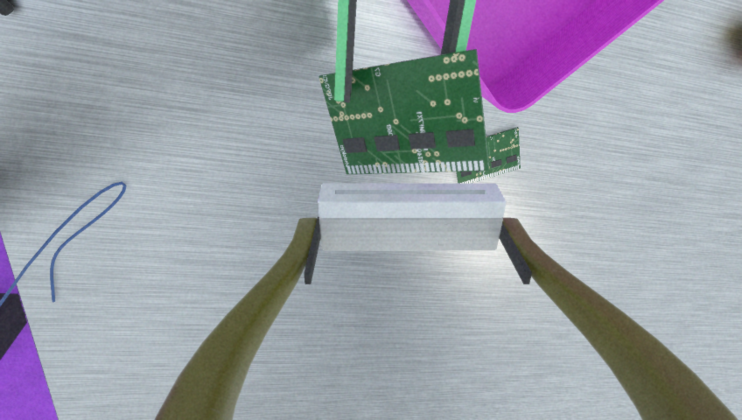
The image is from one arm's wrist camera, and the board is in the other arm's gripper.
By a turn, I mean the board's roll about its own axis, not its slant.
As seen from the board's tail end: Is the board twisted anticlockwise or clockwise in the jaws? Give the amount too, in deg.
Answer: Clockwise, 25.9 degrees
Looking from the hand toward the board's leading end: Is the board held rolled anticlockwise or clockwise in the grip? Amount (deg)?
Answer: Clockwise, 25.9 degrees
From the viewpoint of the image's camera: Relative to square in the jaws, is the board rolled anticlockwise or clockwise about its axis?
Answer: Clockwise
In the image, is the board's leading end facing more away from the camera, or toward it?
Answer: Away
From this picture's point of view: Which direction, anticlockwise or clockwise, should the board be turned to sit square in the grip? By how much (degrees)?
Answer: Anticlockwise, 25.9 degrees
